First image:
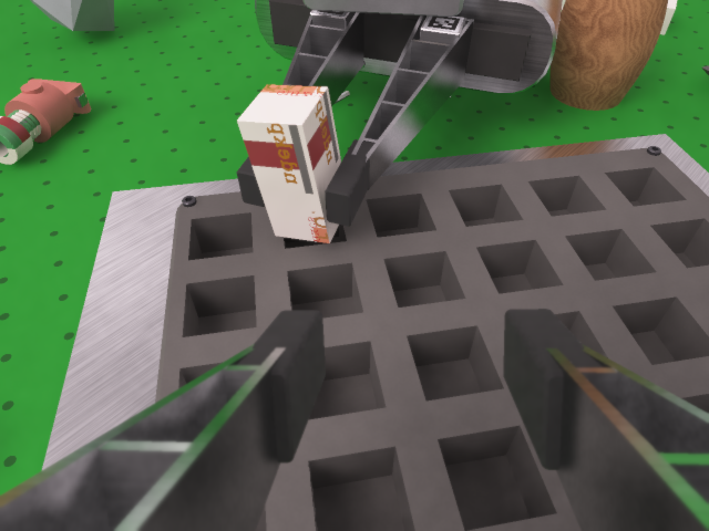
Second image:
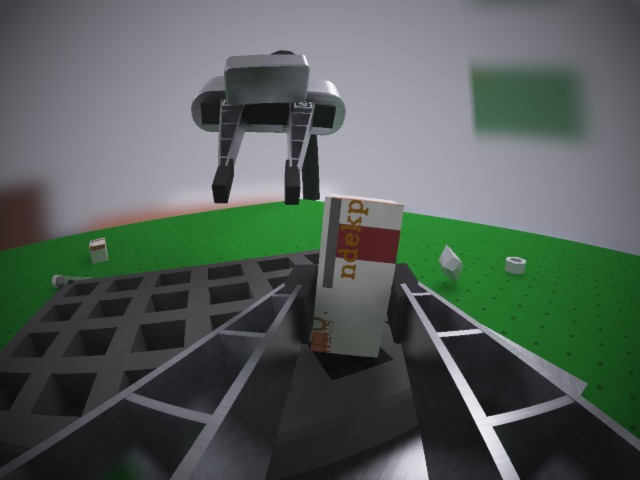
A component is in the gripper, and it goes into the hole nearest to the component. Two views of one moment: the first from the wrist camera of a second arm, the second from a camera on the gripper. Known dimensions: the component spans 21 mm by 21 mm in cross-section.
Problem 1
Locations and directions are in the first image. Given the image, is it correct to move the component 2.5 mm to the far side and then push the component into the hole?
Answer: No. Tilt the component's back end 7° right, pivoting on its leading end. Twist it 28° counterclockwise, as seen from its back end. Then make that move, and slide it straight in.
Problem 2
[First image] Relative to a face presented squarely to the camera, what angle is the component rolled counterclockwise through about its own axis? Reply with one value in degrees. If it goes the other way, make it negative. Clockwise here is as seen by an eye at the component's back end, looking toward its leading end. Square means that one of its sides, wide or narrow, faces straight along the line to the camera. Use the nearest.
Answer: -31
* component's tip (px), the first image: (312, 220)
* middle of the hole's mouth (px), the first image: (312, 224)
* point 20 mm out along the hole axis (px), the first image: (308, 181)
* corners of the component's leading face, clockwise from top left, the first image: (297, 198), (349, 204), (329, 243), (275, 236)
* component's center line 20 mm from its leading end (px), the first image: (301, 176)
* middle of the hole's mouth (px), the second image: (348, 351)
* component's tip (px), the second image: (344, 337)
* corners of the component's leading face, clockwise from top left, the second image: (317, 320), (372, 326), (377, 357), (310, 350)
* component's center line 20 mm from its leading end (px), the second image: (352, 284)
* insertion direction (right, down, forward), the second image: [0.03, 0.97, 0.25]
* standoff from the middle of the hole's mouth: 4.4 mm
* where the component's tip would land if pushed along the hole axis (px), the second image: (344, 347)
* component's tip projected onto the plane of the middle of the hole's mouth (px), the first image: (313, 229)
